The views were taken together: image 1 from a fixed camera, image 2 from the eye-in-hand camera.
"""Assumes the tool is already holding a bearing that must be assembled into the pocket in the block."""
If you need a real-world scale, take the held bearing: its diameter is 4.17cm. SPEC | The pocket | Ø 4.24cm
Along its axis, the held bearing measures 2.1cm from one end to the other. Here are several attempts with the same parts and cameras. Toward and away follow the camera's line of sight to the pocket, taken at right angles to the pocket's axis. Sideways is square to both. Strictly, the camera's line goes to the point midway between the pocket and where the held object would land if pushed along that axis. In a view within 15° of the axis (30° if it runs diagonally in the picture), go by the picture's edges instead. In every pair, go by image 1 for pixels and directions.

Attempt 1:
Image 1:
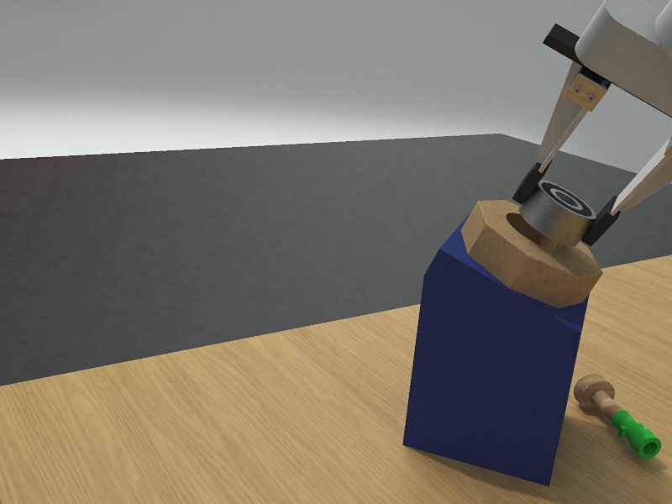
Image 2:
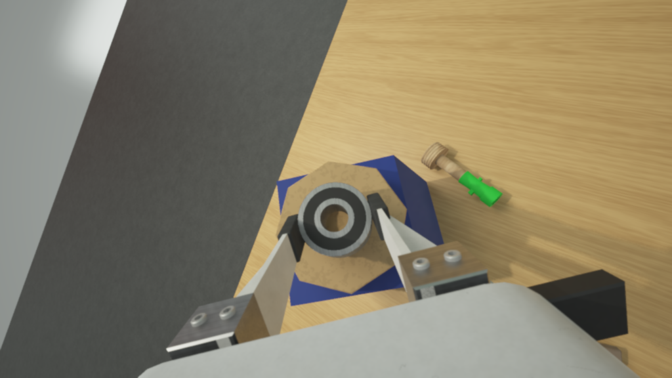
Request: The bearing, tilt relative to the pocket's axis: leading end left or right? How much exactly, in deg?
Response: Left, 2°
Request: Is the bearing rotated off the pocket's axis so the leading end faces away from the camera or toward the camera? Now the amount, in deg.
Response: 0°
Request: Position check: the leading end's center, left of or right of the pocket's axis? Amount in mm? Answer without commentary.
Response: Right, 4.5 mm

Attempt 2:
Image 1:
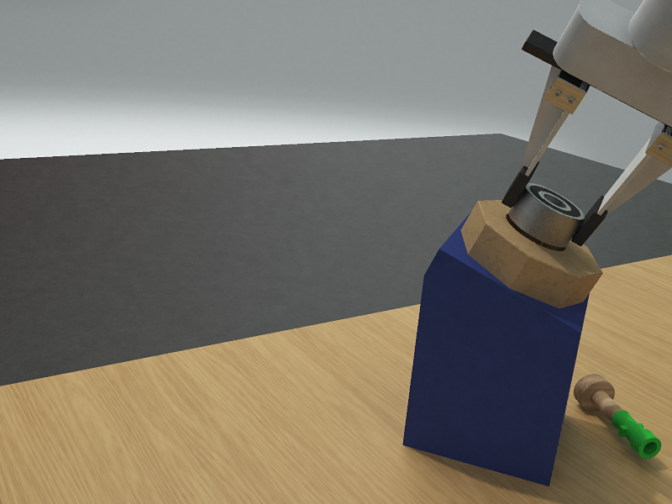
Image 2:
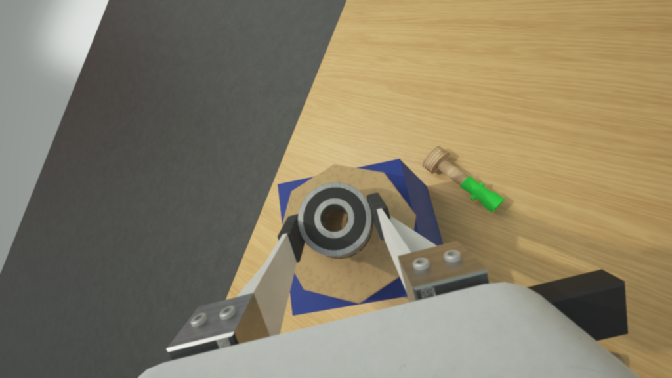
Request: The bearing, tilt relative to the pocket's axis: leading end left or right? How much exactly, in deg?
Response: 0°
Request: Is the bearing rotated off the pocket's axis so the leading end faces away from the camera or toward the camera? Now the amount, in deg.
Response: 0°
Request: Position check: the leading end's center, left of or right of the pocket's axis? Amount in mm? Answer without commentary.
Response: 0.0 mm
